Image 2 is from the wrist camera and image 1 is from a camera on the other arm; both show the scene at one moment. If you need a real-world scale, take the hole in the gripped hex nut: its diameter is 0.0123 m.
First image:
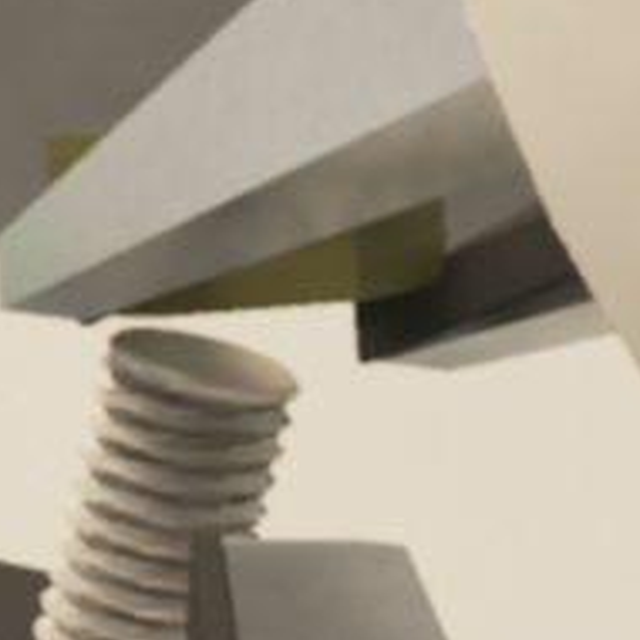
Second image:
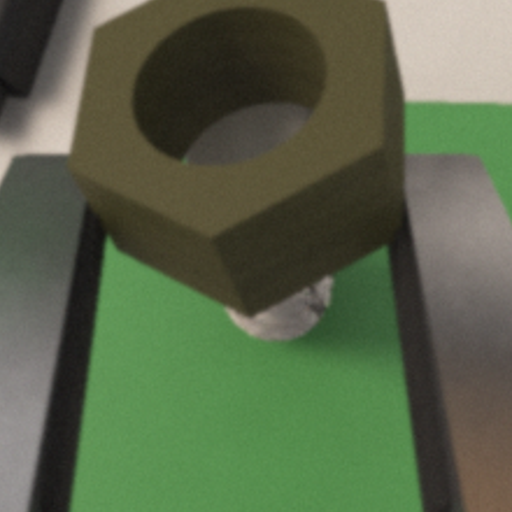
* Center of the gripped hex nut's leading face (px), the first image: x=252, y=298
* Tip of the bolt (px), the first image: x=204, y=356
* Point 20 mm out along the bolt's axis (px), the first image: x=291, y=20
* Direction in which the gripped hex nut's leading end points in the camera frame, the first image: [0.09, 0.98, 0.16]
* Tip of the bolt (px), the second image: x=264, y=153
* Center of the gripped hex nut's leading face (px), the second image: x=263, y=175
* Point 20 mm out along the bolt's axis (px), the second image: x=254, y=44
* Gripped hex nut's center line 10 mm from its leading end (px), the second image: x=228, y=85
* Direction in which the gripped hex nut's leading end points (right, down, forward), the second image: [0.23, 0.56, 0.80]
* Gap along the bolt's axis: 4.6 mm
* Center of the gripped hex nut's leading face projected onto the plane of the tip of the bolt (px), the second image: x=265, y=194
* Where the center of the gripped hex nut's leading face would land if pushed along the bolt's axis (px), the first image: x=233, y=374
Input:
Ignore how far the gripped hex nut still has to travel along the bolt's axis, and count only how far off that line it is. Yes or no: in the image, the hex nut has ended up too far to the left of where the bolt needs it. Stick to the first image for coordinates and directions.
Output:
No
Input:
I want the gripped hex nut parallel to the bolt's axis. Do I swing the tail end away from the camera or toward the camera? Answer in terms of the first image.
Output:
Toward
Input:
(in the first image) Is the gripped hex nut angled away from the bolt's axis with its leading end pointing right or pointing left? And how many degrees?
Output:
Right, 19 degrees
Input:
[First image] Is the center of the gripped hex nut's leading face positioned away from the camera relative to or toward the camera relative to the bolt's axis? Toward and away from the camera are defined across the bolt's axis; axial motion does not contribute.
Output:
Toward
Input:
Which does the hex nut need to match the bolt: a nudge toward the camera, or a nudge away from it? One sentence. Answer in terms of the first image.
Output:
It needs a nudge away from the camera.
